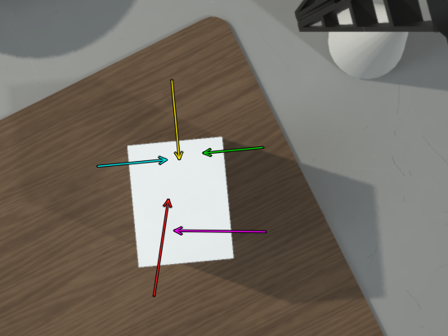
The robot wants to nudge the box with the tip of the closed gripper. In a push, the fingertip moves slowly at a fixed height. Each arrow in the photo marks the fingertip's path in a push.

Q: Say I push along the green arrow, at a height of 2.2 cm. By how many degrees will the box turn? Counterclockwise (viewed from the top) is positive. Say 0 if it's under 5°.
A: 13

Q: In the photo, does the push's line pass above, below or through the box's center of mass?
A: Above it

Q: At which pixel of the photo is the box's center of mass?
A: (182, 198)

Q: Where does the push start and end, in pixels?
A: From (262, 147) to (203, 153)
